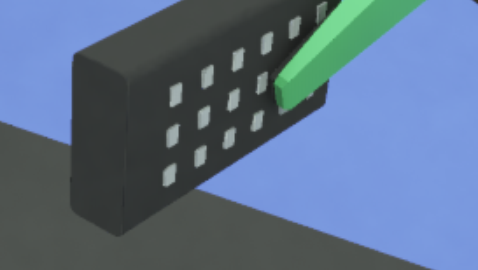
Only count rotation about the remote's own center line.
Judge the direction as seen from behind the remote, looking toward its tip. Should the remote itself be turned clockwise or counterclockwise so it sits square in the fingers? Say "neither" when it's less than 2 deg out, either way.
Counterclockwise
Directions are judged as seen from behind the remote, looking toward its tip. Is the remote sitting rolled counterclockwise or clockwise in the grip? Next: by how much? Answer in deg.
14 deg clockwise
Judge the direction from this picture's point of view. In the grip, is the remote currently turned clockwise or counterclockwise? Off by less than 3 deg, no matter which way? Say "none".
Counterclockwise
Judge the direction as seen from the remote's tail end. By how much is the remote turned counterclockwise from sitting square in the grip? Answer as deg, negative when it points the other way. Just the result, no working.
-14
